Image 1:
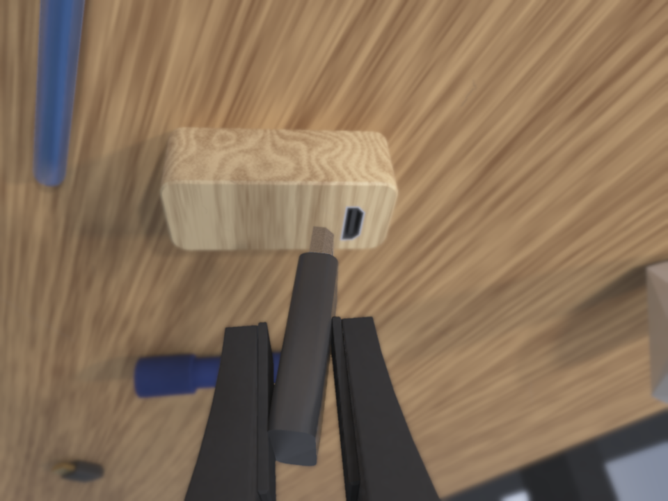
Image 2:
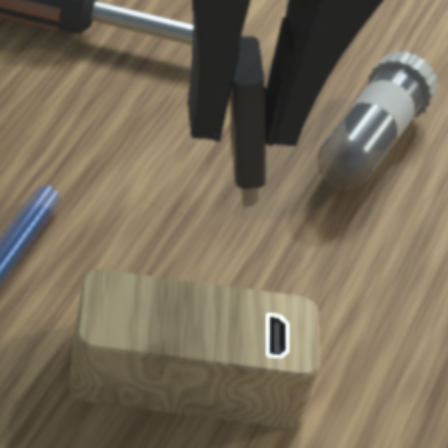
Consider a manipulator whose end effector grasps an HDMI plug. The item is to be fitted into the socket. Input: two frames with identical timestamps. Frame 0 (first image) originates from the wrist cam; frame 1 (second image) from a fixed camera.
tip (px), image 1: (324, 246)
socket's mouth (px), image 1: (352, 223)
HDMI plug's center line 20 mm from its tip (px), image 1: (312, 324)
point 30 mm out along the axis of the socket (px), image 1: (365, 309)
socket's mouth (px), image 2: (277, 336)
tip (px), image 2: (248, 189)
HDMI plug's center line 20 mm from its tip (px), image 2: (247, 133)
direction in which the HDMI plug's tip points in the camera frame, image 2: [0.09, 0.72, 0.68]
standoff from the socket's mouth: 0.0286 m
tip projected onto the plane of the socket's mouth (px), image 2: (230, 263)
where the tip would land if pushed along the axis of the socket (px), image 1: (315, 159)
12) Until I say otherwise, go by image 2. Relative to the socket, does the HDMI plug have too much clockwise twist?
No.
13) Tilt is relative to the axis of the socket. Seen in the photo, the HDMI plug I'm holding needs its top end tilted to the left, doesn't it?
No
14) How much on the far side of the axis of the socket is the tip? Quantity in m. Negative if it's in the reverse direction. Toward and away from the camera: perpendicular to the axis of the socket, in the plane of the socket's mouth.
0.0226
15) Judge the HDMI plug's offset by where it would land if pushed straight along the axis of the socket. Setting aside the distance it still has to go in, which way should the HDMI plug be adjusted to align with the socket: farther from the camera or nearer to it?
Nearer
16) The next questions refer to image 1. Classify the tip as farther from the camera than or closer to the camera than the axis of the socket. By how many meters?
0.0274 m closer
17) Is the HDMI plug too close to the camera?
Yes.
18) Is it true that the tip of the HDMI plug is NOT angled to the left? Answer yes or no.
yes
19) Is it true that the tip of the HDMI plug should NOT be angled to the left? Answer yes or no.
no
